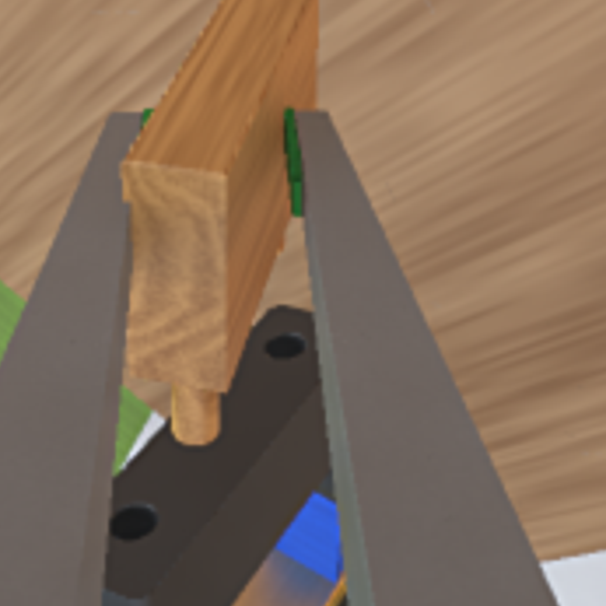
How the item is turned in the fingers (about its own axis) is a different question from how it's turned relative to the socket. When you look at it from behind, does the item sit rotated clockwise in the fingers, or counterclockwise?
clockwise
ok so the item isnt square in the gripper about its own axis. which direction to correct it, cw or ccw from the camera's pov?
ccw
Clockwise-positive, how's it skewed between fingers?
+15°
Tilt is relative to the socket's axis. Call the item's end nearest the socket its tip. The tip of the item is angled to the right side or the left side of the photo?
It is angled to the left side.
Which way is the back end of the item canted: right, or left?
It's canted right.
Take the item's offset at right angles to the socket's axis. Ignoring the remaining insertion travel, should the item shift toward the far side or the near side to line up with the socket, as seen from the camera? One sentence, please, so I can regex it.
It should shift toward the near side.
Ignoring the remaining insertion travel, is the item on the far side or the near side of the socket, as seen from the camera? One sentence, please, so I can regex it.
It is on the far side.
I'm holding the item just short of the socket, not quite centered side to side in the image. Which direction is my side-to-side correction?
Leftward.
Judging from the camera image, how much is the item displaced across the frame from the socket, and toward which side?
5 mm toward the right
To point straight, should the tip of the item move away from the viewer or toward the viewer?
toward
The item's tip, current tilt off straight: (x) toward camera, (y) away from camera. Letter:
y
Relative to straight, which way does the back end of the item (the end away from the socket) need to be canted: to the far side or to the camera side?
Far side
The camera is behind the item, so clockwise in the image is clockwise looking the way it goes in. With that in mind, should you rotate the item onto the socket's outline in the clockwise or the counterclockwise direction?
Rotate it in the clockwise direction.
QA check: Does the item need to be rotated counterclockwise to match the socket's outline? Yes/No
No
